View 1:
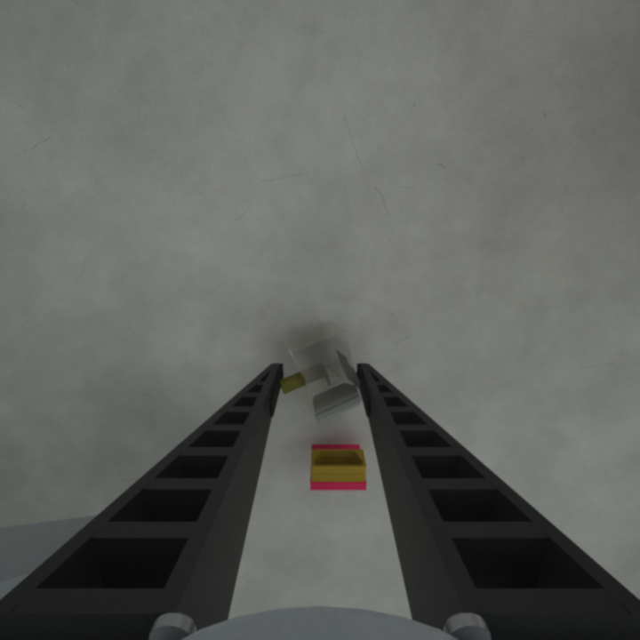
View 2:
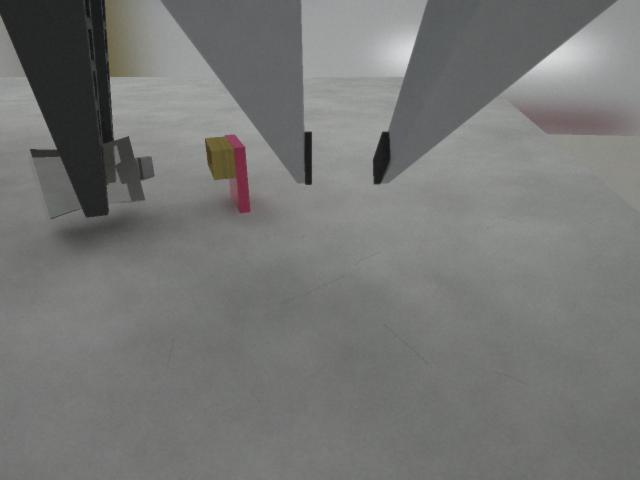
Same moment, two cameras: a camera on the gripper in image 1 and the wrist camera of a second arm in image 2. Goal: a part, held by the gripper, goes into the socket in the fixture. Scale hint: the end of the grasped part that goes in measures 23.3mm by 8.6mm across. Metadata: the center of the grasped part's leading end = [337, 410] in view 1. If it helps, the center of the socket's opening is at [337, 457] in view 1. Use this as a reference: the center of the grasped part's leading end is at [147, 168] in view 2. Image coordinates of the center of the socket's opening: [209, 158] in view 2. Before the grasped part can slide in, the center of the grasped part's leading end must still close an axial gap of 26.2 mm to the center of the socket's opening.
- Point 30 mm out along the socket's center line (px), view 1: [338, 405]
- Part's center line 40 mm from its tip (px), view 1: [313, 337]
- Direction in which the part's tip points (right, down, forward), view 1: [0.29, 0.92, 0.25]
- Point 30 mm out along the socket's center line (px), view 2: [137, 164]
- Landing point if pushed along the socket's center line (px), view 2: [209, 162]
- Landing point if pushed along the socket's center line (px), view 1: [336, 455]
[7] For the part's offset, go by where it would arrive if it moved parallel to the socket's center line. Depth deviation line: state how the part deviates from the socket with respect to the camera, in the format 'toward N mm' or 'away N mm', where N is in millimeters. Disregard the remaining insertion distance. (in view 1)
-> away 1.8 mm
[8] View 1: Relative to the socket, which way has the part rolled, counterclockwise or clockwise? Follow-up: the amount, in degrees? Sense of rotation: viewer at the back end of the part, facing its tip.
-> Counterclockwise, 18 degrees
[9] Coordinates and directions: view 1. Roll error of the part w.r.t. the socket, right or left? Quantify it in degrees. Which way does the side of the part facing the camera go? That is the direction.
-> Right, 18 degrees
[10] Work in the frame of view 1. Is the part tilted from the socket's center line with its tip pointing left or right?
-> Right
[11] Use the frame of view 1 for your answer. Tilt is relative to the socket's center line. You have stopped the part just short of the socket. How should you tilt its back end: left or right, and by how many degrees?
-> Right, 17°
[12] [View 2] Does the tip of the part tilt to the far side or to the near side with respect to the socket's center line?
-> Far side
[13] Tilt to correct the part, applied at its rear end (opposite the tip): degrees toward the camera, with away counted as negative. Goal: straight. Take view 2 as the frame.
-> -17°
